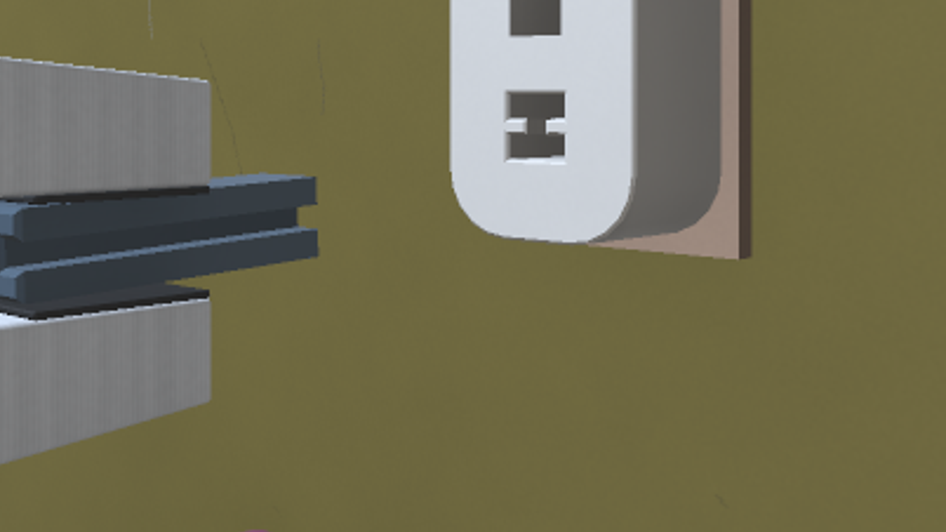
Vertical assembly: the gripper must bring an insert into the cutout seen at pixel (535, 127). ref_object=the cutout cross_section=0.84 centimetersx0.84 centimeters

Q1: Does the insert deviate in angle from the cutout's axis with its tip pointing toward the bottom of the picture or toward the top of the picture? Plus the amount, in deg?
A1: Up, 2°
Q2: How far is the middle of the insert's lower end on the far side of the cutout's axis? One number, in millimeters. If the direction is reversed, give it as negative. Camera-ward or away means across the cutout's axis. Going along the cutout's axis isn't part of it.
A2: -2.8
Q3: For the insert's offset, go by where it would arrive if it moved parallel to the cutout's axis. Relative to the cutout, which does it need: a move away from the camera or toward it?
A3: away
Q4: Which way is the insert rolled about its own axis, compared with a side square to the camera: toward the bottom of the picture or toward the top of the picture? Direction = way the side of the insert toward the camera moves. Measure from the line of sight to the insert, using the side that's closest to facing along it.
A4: Down
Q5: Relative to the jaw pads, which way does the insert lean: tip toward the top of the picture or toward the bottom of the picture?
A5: Up
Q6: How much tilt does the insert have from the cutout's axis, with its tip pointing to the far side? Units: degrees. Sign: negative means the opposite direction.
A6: -1
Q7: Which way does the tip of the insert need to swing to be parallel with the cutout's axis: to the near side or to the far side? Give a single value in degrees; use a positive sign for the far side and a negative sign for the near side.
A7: 1
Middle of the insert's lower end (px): [293, 213]
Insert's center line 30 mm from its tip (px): [43, 246]
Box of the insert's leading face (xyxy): [269, 179, 318, 249]
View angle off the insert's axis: 47°
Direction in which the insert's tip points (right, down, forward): [0.75, -0.04, 0.66]
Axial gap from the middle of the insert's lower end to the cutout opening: 46.1 mm
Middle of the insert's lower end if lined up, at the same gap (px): [270, 133]
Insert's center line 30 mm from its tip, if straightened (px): [45, 233]
